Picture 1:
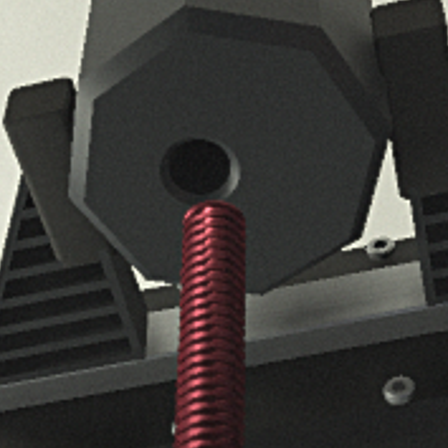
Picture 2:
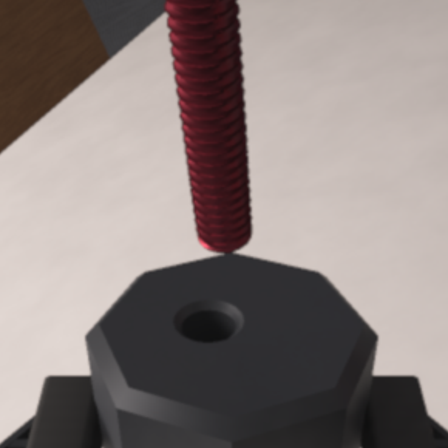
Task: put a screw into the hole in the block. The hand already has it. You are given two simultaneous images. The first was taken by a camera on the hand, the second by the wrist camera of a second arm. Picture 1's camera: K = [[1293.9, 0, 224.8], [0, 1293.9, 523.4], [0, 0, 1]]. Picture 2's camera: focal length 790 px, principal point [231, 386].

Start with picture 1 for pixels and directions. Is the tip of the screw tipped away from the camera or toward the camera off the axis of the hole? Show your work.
If it were straight, the screw would be seen about 34° from end-on
It's seen about 47° from end-on
Its back end leans 47 - 34 = 13° away from the camera, so its tip points toward the camera
So: toward
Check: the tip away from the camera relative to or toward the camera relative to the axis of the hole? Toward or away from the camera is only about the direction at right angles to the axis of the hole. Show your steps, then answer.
Picture 1: tip at [214, 221], hole at [199, 172]
Picture 2: tip at [224, 234], hole at [208, 320]
Let g be the gap along the axis, d the offset away from picture 1's camera, and s the offset to the right in picture 1
s ≈ 2.1 mm
In picture 1 it looks 5.8 mm out along the axis: 0.52 g + 0.85 d - 0.01 s = 5.8
In picture 2 it looks 11.8 mm out along the axis: 0.79 g - 0.58 d - 0.18 s = 11.8
Solving: g = 14.1 mm, d = -1.8 mm
So: toward
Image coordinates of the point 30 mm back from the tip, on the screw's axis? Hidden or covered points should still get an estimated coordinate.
[209, 422]
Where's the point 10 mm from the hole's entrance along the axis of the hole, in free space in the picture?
[198, 214]
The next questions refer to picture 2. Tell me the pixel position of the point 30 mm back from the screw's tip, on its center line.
[204, 32]
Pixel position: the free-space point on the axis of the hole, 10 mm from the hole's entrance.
[207, 264]
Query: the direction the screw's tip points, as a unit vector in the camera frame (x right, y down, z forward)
[0.07, 0.57, 0.82]
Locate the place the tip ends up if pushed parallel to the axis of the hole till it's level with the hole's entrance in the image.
[225, 315]
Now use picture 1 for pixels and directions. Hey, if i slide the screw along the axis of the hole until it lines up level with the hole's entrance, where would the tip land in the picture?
[216, 160]
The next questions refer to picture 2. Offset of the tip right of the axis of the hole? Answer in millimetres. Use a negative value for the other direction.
+2.5
